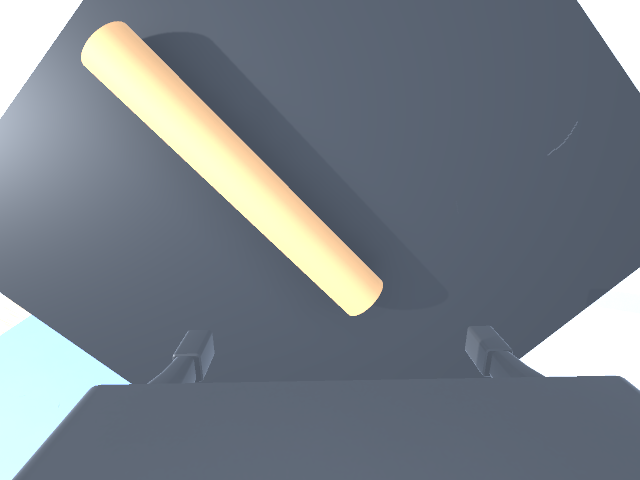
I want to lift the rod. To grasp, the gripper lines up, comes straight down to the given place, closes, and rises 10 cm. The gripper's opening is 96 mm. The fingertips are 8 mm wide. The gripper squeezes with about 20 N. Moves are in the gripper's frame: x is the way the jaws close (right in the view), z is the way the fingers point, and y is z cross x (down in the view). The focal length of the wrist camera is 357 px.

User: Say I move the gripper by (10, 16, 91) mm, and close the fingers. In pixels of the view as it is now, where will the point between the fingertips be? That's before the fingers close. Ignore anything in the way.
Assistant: (345, 281)

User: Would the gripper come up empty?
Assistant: Yes.

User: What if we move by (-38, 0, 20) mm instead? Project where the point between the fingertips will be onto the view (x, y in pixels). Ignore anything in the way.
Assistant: (248, 315)

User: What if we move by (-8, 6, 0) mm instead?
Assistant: (318, 354)

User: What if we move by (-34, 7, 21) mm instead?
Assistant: (259, 327)
